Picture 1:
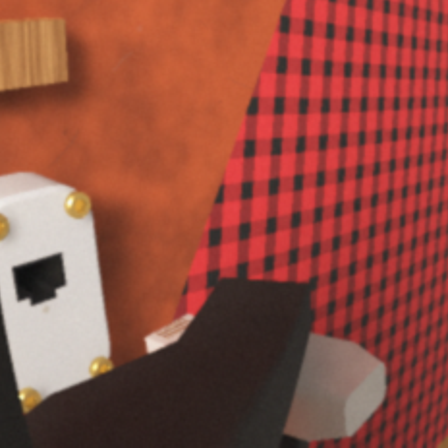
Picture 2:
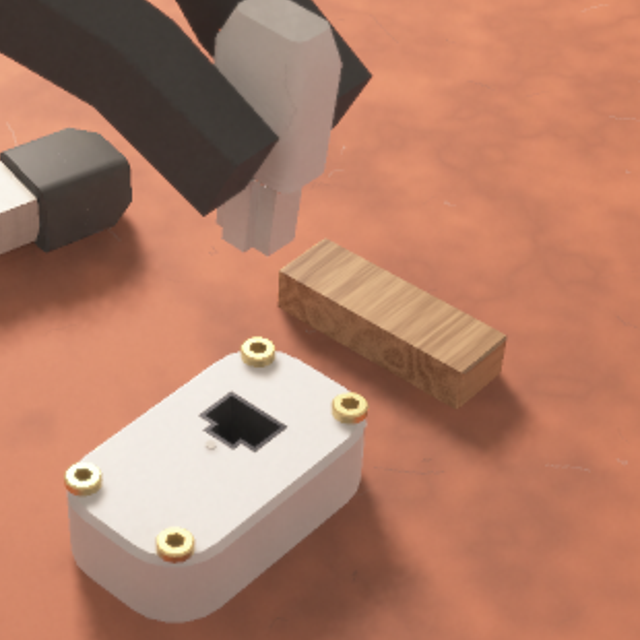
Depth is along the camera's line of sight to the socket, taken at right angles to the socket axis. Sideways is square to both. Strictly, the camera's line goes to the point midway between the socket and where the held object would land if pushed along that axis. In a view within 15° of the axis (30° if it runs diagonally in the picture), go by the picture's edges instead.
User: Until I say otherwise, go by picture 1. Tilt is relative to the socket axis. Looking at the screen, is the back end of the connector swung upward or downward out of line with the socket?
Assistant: upward
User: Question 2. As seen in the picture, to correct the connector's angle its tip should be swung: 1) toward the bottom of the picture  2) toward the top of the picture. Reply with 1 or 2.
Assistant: 2
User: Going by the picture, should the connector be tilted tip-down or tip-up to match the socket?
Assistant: tip-up
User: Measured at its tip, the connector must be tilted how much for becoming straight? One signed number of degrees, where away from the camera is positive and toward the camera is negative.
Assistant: +2°
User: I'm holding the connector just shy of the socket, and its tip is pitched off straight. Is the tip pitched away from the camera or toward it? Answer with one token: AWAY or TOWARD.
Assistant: TOWARD
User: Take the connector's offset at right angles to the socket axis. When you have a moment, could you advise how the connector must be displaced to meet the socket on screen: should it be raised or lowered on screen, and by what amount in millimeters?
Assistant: Lowered, 1.1 mm
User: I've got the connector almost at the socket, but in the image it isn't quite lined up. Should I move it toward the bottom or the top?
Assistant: bottom
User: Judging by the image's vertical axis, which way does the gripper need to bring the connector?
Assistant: Down
